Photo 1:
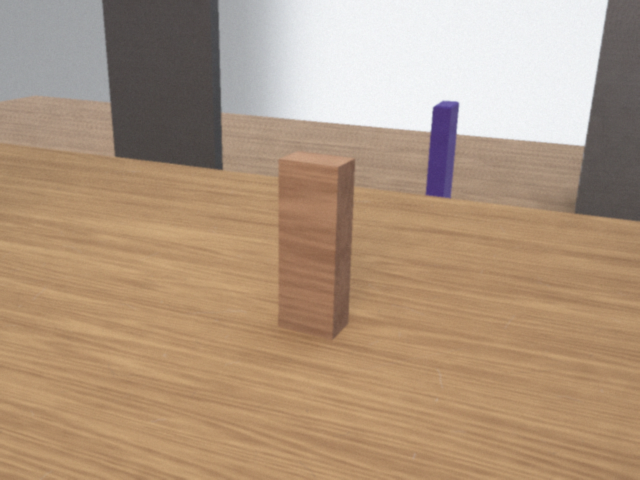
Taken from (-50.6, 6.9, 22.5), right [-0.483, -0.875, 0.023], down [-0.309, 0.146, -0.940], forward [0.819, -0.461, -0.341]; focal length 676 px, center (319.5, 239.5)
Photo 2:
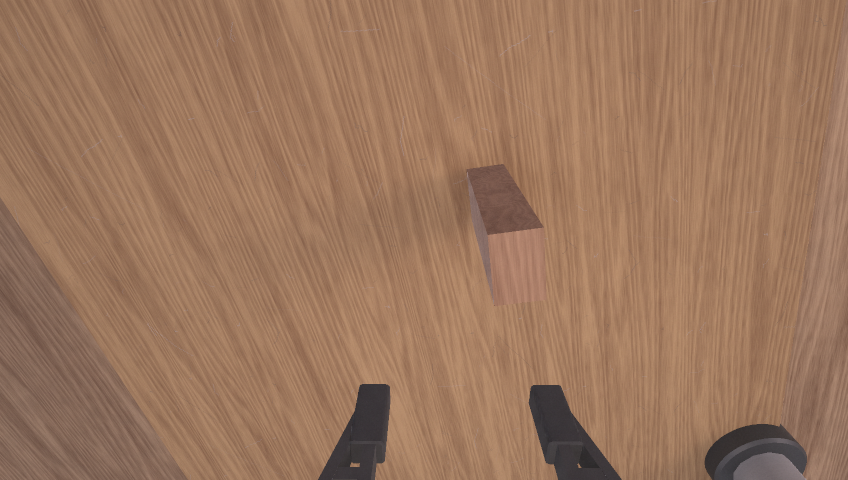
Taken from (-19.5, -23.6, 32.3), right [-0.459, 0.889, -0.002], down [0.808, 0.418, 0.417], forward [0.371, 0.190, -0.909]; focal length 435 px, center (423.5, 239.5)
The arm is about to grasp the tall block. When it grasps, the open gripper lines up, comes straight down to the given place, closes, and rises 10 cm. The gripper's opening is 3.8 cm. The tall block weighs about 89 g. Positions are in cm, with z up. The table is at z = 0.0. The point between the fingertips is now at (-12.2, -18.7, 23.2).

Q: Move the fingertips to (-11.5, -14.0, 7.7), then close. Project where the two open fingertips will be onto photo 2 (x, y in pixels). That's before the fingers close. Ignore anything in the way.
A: (471, 243) and (532, 244)

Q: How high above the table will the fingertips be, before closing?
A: 7.7 cm

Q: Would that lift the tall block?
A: Yes
